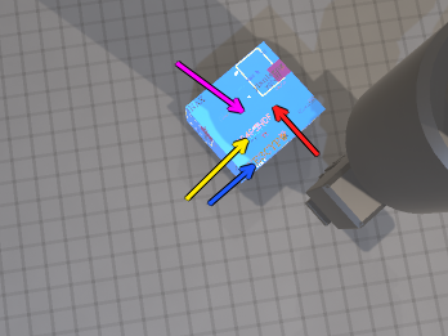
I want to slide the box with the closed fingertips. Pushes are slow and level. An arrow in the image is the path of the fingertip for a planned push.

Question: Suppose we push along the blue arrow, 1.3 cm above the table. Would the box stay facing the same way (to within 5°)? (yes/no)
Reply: no
